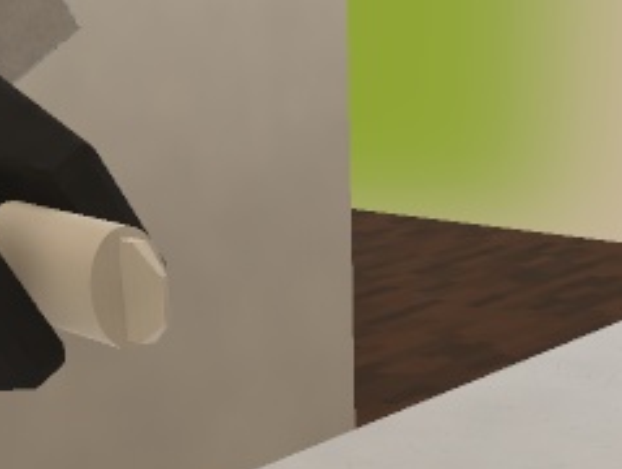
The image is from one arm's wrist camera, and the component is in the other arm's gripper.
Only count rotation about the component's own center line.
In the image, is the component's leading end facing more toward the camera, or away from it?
Toward
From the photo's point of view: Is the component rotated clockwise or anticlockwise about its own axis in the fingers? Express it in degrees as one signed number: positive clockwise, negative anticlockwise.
30
